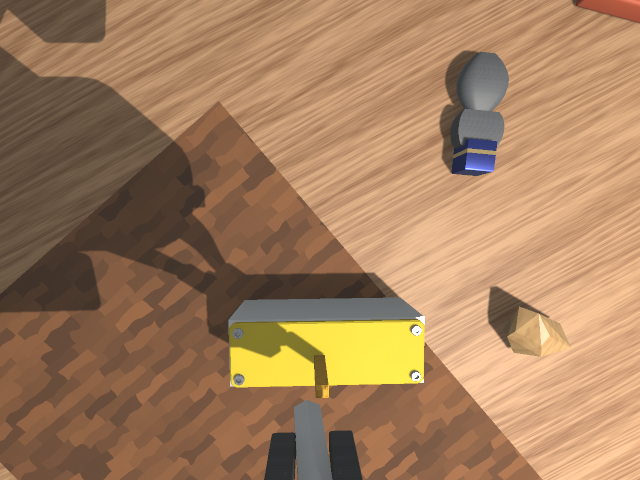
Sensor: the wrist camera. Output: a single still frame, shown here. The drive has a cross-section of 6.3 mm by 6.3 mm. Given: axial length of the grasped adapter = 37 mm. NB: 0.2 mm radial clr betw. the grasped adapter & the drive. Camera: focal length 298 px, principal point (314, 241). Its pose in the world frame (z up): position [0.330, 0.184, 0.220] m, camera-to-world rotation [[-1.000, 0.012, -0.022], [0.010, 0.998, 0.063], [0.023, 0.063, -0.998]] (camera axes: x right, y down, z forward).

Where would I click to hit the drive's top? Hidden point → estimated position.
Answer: (322, 393)

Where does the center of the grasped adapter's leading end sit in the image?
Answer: (307, 411)

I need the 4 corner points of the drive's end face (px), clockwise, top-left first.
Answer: (316, 387), (327, 387), (327, 398), (316, 398)

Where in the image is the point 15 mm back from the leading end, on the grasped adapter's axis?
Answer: (310, 441)

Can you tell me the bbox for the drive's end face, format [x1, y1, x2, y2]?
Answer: [316, 387, 327, 398]

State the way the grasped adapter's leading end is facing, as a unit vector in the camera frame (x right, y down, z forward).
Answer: [-0.11, -0.26, 0.96]

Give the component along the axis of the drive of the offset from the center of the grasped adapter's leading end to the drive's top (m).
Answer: 0.0039

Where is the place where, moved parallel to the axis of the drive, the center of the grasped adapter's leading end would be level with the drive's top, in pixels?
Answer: (307, 406)

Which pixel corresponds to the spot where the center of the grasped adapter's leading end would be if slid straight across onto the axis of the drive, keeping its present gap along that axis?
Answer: (322, 398)

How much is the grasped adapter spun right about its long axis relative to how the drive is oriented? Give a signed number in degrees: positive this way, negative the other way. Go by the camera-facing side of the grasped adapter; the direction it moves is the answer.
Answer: -1

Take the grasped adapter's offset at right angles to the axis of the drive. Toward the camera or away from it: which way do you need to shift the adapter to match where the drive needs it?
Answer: Toward

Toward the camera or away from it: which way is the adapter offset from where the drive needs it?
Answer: Away

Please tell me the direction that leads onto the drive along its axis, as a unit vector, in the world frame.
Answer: [0.00, 0.00, -1.00]

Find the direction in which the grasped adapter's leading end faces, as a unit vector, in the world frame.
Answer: [0.09, -0.20, -0.98]

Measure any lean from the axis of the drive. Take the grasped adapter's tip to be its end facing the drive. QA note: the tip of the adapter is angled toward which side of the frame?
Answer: Left

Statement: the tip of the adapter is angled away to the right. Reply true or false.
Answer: false

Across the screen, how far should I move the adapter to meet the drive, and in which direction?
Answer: 7.4 mm to the right

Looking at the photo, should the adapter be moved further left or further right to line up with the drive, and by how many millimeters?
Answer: Further right, 7.4 mm

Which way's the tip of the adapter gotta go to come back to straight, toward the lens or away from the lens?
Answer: Away

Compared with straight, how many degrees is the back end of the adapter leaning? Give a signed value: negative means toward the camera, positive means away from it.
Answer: +12°

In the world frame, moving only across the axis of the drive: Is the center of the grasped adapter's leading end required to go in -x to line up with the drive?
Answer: yes

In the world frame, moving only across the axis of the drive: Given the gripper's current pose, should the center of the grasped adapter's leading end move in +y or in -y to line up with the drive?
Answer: -y
